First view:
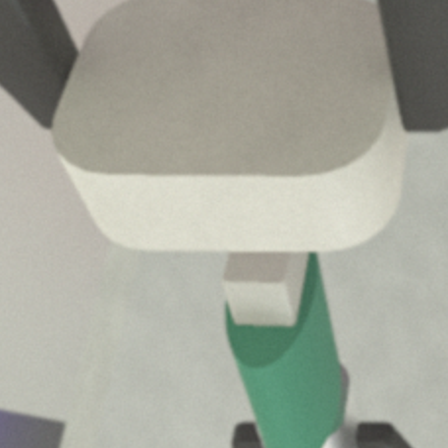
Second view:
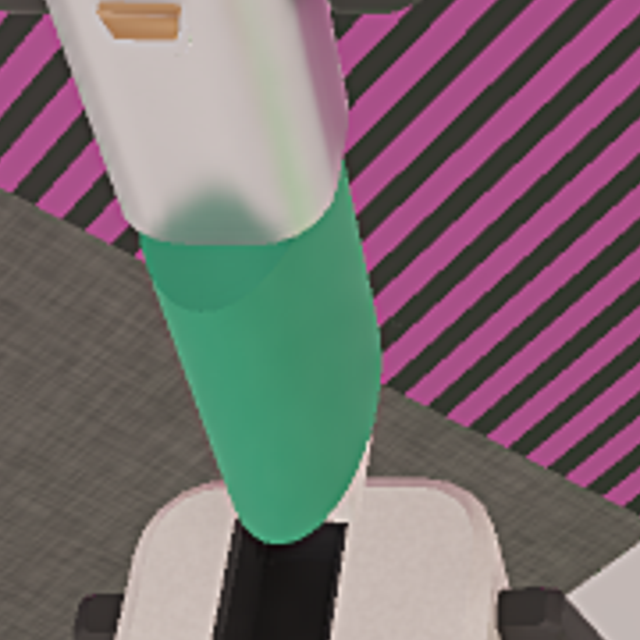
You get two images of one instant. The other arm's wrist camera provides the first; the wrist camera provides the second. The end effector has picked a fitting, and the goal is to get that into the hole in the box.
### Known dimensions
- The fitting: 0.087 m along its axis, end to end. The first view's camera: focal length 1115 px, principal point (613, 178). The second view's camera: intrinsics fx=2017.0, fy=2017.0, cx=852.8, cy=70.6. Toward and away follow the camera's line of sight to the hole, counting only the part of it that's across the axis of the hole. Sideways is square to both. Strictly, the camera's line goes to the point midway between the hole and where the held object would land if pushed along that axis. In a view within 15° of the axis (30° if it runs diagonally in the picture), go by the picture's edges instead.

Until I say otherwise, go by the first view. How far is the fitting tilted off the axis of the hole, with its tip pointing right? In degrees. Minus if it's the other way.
+3
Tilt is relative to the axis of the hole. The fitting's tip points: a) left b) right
b
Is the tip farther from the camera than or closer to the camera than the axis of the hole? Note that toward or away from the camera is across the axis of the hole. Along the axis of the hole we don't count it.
Farther
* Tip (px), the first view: (260, 244)
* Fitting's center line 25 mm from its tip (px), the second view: (279, 310)
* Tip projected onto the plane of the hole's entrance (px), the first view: (223, 143)
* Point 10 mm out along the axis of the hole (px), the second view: (259, 535)
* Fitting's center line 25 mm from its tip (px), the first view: (285, 334)
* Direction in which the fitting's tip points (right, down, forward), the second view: [-0.07, 0.63, 0.77]
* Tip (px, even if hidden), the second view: (320, 457)
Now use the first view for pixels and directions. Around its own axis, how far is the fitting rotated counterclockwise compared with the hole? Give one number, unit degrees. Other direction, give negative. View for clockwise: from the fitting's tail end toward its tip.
0
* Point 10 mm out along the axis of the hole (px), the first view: (298, 200)
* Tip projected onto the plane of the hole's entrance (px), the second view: (362, 566)
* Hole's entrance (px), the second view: (280, 581)
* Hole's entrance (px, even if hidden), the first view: (283, 153)
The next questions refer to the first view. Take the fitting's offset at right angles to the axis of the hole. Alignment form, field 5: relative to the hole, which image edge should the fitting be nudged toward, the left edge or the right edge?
Right edge
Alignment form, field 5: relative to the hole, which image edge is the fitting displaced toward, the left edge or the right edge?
Left edge
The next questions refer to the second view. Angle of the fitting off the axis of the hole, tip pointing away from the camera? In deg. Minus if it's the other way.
+2
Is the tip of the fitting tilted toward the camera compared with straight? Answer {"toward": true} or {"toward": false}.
{"toward": false}
